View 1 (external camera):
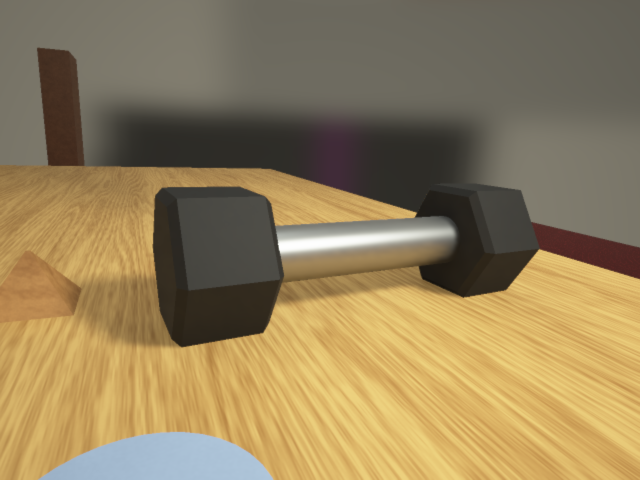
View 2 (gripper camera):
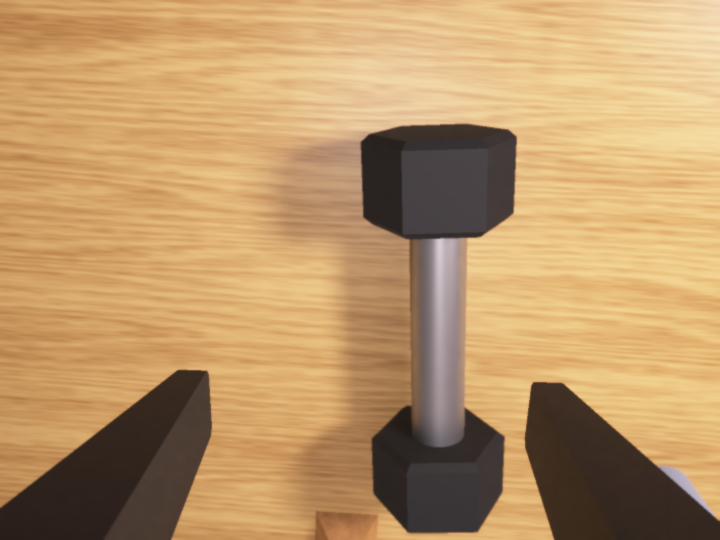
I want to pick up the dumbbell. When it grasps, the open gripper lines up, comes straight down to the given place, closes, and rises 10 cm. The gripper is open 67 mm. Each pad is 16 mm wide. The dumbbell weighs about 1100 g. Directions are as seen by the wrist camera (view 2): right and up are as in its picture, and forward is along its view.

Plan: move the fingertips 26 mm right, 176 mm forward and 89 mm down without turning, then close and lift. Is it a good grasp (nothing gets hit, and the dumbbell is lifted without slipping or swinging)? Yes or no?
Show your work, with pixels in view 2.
Open fingertips: [348, 512] and [488, 518]
Their height above the table: 30 mm
Way in: clear.
The fingers overlap it by 21 mm from their tips.
They only catch its edge, so the first finger pushes it aside.
Answer: No

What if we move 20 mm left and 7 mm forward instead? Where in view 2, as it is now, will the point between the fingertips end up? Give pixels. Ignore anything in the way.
[279, 399]
